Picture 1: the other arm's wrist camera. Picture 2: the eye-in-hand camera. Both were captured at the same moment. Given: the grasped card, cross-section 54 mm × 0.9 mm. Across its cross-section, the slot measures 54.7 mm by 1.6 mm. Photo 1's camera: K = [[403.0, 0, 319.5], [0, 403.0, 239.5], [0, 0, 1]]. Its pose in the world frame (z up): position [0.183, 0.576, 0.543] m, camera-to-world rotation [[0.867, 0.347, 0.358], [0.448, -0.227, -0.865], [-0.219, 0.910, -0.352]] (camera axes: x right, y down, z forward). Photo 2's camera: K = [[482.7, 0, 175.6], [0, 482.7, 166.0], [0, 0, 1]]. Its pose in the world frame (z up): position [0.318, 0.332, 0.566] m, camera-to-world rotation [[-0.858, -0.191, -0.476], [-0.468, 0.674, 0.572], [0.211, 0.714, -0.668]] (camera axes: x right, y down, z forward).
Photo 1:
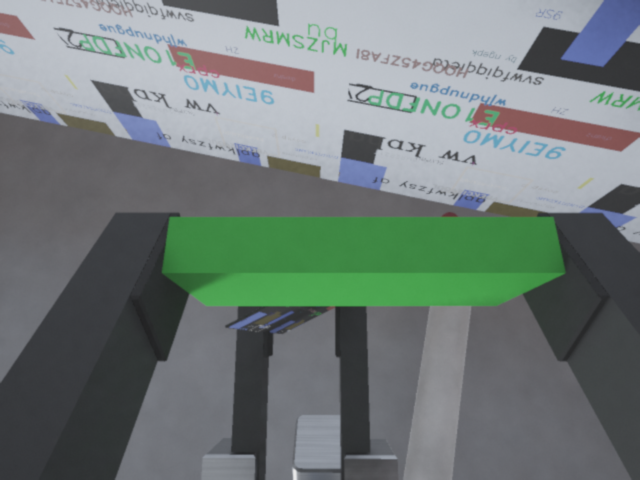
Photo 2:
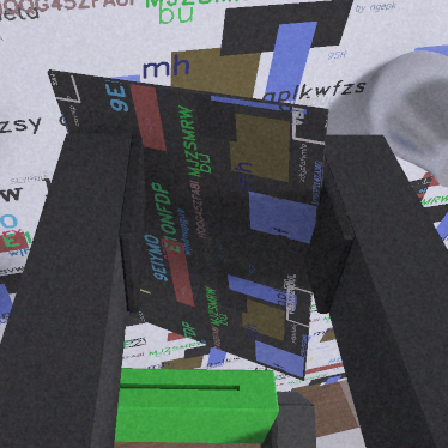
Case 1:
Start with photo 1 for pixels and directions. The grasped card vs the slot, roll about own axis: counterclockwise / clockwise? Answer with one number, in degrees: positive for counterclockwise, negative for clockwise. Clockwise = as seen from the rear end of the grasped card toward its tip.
-25.1
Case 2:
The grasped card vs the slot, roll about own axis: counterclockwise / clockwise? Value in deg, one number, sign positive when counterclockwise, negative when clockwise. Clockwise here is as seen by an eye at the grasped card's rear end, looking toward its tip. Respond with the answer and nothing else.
-25.1
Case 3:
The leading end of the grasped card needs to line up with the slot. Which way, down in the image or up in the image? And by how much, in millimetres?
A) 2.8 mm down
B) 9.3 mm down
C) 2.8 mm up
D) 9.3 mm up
A
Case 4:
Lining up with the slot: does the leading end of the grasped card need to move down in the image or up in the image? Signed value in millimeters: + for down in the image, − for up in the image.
2.8
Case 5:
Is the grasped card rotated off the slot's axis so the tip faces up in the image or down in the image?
Down
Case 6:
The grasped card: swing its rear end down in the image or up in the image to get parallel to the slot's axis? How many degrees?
Down, 5.7 degrees
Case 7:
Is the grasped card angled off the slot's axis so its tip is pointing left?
Yes
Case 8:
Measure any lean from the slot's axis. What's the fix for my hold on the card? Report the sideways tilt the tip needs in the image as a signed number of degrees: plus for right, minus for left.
8.6°
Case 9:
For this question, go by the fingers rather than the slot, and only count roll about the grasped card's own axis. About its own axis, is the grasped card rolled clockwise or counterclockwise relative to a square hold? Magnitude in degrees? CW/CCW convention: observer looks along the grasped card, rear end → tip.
Clockwise, 25.5 degrees
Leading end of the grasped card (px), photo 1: [291, 293]
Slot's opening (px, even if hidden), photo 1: [340, 283]
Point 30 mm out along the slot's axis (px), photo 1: [336, 303]
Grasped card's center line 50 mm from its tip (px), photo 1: [314, 306]
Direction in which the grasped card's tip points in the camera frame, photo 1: [-0.15, -0.25, -0.96]
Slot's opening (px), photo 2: [154, 386]
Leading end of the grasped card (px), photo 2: [210, 345]
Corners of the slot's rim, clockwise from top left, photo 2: [72, 382], [237, 385], [237, 390], [71, 387]
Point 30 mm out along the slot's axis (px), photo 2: [153, 346]
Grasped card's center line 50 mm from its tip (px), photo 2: [192, 227]
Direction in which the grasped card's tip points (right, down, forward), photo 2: [0.13, 0.76, 0.64]
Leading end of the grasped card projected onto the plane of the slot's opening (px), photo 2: [205, 378]
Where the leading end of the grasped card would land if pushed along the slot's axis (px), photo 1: [285, 274]
